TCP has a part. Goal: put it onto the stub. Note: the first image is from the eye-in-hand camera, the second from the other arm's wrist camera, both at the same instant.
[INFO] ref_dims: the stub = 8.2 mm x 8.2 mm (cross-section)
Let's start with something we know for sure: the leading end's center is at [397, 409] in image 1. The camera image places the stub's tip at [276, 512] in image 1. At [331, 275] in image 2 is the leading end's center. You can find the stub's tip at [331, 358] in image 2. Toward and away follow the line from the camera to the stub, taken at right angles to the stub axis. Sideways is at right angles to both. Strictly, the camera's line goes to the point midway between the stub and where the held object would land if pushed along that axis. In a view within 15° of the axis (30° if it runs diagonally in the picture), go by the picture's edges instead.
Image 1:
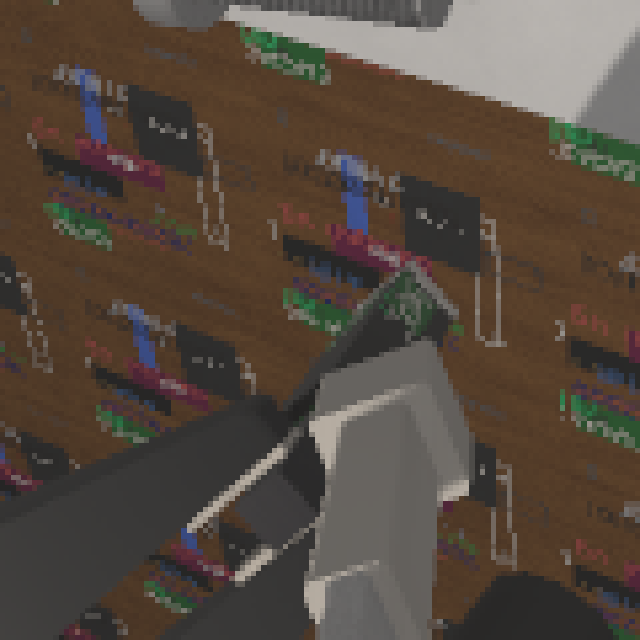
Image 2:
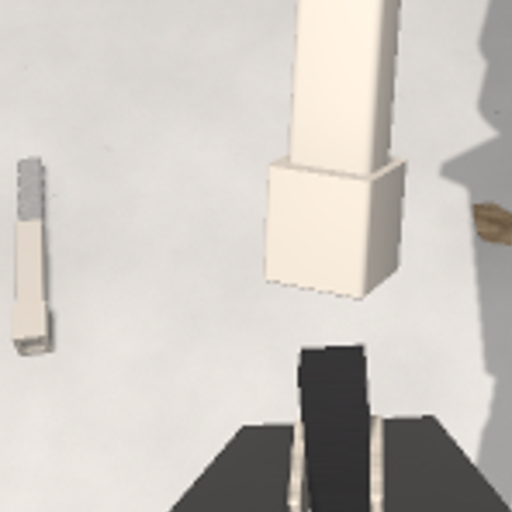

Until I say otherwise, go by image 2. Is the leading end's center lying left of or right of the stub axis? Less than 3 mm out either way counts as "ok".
ok

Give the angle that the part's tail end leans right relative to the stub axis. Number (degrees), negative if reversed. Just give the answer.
7

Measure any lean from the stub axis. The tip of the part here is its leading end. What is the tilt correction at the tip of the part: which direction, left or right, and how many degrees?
Right, 7°

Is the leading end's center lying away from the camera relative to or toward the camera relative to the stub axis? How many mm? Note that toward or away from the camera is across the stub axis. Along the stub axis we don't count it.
Away, 22.4 mm

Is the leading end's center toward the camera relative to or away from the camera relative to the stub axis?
Away

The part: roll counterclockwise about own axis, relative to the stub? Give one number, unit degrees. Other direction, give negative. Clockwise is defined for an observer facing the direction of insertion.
-21
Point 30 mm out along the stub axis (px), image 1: [225, 590]
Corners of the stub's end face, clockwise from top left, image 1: [232, 508], [278, 469], [320, 516], [274, 554]
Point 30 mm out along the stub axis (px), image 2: [313, 122]
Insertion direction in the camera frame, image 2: [0.05, 0.96, 0.28]
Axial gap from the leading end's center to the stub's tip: 3.4 mm
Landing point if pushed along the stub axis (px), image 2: [333, 297]
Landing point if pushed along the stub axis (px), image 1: [401, 402]
